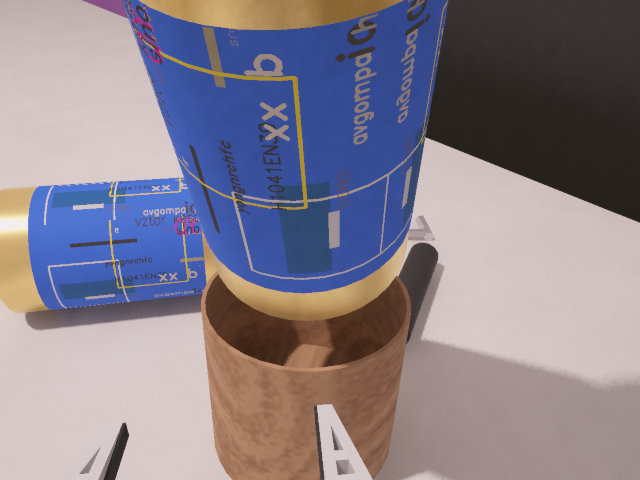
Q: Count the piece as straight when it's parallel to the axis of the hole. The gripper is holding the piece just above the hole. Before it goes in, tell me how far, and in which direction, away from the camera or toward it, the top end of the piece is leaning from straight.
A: 23 degrees, toward the camera
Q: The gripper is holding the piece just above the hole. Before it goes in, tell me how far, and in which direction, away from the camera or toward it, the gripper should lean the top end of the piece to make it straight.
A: 23 degrees, away from the camera
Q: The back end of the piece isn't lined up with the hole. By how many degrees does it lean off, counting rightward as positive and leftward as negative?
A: -4°
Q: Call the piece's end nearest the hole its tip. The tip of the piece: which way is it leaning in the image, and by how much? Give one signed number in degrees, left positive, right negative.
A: -4°
